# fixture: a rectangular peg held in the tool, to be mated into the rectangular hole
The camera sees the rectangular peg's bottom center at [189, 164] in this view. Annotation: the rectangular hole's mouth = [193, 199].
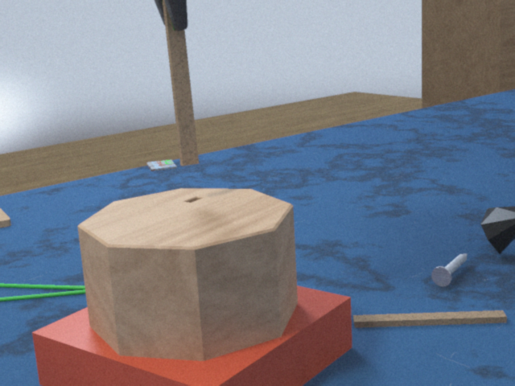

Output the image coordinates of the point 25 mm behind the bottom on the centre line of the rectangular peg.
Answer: [183, 108]

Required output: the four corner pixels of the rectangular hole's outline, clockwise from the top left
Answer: [183, 201], [196, 196], [203, 197], [190, 202]

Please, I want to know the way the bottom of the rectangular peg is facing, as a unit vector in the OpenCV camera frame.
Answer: [0.09, 0.98, 0.16]

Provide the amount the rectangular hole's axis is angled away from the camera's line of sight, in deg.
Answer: 75.0

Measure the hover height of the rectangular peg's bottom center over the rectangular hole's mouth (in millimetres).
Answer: 16

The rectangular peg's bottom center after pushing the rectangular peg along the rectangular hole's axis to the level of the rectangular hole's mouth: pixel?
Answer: [192, 199]

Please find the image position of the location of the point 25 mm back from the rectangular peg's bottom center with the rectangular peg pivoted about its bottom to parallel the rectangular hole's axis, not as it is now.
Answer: [185, 108]

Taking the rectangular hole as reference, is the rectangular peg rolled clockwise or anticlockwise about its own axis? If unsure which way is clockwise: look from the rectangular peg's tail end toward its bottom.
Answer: clockwise

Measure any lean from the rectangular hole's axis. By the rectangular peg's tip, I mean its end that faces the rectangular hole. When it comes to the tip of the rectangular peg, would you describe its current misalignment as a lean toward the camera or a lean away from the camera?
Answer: Toward

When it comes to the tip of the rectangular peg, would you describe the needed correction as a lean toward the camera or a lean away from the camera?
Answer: Away

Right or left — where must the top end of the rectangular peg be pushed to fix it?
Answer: It must be pushed to the right.

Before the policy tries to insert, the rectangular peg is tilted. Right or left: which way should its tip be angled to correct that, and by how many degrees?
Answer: Left, 1.6 degrees

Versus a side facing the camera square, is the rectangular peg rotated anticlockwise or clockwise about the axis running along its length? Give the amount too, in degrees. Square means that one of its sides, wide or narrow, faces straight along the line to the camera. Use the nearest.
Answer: 20.9 degrees anticlockwise
